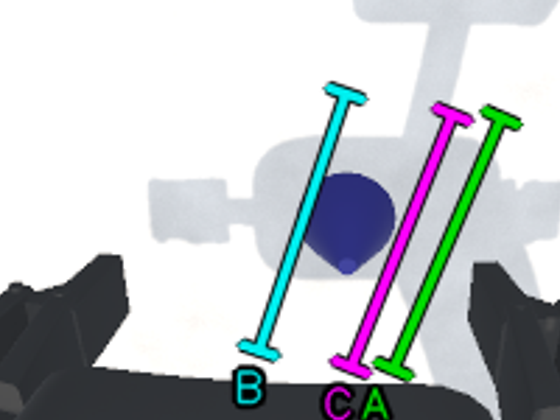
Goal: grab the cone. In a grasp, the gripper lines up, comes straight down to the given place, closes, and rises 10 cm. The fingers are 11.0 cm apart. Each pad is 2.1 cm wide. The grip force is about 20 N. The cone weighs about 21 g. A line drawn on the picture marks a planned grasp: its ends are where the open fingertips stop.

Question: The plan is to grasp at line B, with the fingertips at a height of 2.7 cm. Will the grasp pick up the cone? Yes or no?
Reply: No
